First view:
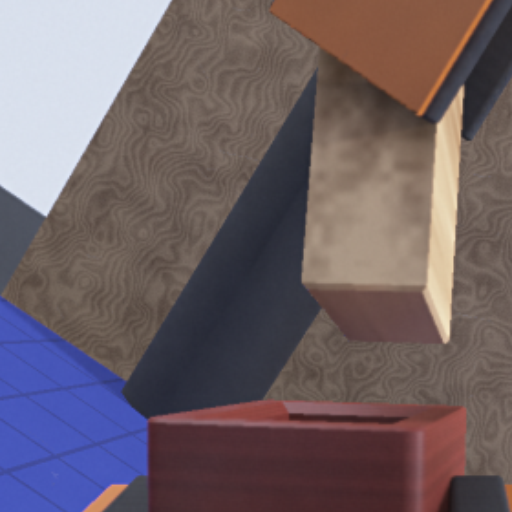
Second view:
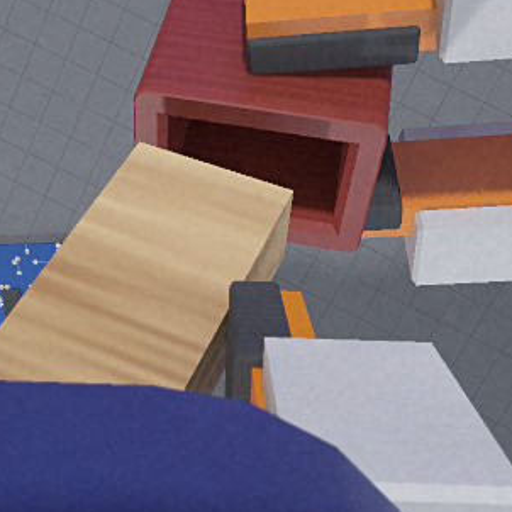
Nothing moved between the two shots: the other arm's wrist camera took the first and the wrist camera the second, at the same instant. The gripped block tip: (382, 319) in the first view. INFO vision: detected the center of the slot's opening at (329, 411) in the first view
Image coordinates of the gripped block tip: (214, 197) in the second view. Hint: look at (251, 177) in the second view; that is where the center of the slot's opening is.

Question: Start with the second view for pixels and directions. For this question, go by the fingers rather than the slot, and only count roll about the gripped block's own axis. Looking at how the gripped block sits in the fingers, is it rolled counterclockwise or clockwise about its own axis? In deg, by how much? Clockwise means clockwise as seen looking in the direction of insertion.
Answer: 0°

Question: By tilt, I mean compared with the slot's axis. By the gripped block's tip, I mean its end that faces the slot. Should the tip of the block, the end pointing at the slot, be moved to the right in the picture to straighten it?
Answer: No

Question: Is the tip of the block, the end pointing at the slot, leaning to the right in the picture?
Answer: Yes

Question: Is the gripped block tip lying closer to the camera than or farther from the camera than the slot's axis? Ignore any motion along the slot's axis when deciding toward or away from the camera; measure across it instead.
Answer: closer

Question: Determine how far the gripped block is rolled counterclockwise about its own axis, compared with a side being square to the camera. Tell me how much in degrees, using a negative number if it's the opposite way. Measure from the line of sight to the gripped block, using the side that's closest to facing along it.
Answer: 21
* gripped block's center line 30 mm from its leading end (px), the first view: (395, 118)
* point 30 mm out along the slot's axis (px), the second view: (224, 297)
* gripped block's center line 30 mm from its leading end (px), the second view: (137, 318)
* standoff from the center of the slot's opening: 13.0 mm
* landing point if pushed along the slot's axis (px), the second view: (226, 149)
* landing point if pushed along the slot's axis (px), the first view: (380, 410)

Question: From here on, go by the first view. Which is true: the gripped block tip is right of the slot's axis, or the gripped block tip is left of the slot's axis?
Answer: right

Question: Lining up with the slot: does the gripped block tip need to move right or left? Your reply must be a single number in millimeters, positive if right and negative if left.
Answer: -7.2

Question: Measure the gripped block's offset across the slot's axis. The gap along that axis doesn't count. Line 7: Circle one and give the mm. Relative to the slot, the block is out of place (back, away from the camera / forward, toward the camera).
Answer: Back, away from the camera, 3.7 mm
